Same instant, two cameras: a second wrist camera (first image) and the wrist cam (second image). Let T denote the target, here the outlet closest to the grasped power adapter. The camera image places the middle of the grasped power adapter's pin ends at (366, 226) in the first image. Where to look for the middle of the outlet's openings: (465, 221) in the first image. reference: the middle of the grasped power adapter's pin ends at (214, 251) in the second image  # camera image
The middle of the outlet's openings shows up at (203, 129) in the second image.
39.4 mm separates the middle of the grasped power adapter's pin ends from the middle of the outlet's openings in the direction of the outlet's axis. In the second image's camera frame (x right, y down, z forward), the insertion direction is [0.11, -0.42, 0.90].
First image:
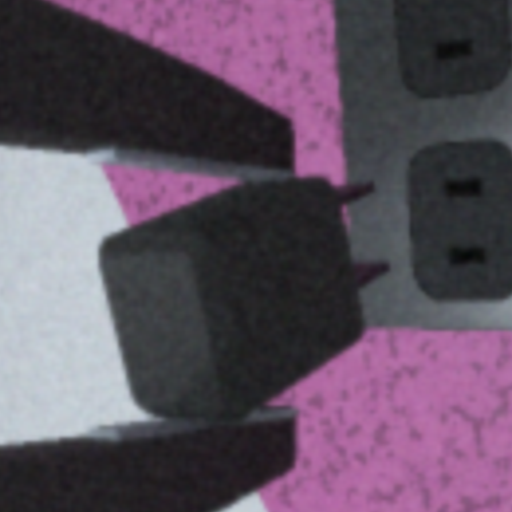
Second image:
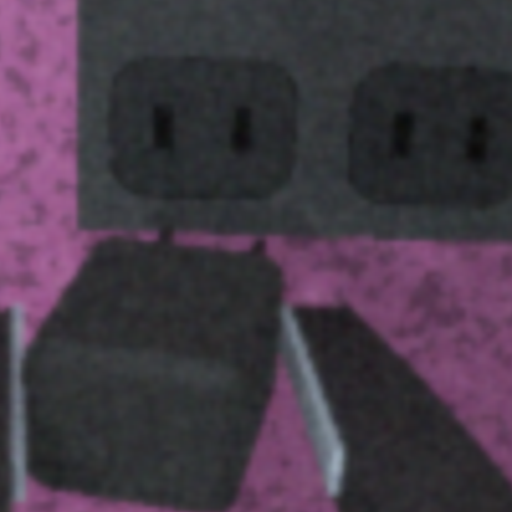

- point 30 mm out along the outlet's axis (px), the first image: (379, 230)
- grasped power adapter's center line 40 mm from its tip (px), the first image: (205, 310)
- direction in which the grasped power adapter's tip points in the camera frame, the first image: [0.58, -0.33, 0.75]
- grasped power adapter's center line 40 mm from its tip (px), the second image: (145, 397)
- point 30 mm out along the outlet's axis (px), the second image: (207, 201)
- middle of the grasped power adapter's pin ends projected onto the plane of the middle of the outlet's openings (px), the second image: (207, 150)
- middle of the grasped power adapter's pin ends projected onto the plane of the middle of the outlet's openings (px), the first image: (481, 216)
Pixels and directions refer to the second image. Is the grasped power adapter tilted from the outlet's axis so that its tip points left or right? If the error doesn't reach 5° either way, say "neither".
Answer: right
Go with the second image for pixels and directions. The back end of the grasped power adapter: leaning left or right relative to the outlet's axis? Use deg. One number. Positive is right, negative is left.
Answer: -12
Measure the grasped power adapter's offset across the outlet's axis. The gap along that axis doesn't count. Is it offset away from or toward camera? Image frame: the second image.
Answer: Away
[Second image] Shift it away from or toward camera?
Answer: Toward
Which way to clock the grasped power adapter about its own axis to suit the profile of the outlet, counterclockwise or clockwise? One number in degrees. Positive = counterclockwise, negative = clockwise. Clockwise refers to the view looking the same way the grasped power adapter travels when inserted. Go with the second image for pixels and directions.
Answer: 0
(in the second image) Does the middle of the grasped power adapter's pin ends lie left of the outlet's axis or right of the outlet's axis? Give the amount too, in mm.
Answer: right, 1 mm
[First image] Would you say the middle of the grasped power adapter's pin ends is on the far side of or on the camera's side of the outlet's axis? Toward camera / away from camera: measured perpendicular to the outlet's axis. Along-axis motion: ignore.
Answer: camera's side
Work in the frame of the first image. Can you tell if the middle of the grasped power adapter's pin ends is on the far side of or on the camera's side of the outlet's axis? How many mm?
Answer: camera's side, 4 mm
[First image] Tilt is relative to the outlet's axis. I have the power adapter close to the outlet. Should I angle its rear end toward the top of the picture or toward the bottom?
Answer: Top
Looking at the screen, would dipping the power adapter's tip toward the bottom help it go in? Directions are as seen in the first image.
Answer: Yes
